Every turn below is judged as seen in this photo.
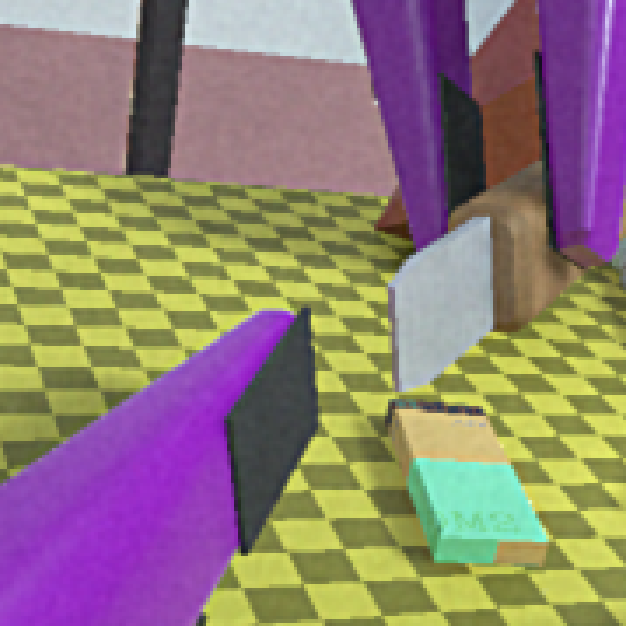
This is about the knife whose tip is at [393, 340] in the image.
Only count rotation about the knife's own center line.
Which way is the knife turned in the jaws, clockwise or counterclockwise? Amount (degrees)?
clockwise, 13°
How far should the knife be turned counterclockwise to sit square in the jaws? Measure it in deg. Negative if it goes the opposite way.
13
